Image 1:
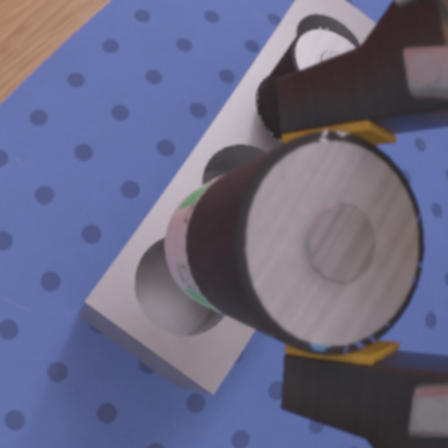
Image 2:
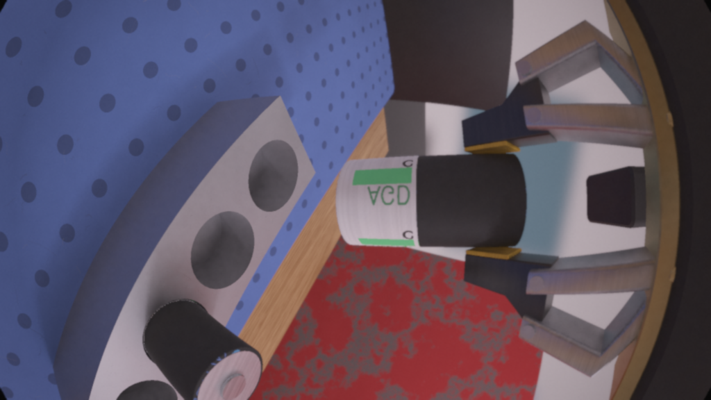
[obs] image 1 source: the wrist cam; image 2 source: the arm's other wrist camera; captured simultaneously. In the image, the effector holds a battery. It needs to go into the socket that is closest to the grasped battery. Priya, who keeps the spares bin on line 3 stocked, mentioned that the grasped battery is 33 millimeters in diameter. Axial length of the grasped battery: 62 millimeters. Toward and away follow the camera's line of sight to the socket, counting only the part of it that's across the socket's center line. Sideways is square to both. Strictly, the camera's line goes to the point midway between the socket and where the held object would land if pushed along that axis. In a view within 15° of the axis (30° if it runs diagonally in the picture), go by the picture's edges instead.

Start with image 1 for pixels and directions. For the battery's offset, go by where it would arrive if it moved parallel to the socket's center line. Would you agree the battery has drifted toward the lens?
No
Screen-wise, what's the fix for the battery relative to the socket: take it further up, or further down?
Take it further down on the screen.
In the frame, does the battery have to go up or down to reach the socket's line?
It has to go down in the frame.
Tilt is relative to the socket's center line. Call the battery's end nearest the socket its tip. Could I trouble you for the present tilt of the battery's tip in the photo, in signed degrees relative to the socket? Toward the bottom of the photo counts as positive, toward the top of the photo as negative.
-9°
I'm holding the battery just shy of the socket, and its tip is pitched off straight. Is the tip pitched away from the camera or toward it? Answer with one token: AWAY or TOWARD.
AWAY
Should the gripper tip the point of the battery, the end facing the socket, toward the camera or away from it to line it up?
Toward the camera
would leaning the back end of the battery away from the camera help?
yes
